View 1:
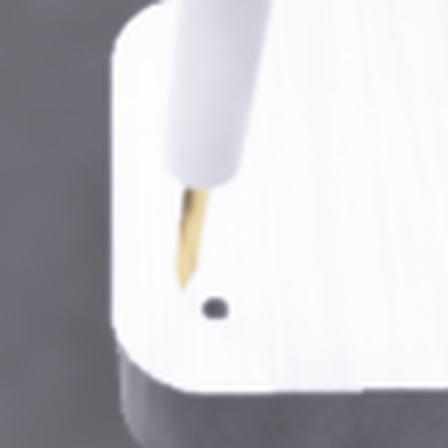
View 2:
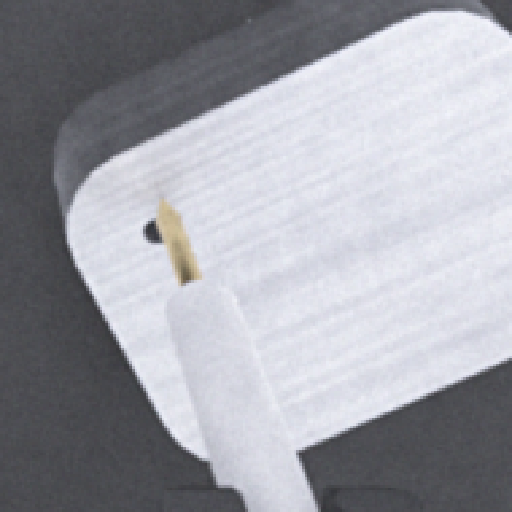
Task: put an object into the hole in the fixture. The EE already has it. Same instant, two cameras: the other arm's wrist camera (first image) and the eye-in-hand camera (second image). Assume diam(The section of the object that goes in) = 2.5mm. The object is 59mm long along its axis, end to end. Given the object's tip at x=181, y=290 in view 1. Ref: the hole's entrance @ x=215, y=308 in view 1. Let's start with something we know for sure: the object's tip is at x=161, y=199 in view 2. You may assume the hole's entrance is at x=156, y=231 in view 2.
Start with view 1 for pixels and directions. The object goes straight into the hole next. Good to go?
Not yet. Tilt the object's back end 5 degrees to the left, pivoting on its tip. Shift the object 0.0031 m to the right and 0.0018 m toward the viewer. Then slide it straight in.
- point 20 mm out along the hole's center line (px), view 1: x=219, y=164
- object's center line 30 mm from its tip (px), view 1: x=217, y=55
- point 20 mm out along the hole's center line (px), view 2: x=191, y=340
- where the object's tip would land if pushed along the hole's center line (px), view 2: x=161, y=198
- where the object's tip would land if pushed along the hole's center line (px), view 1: x=181, y=291
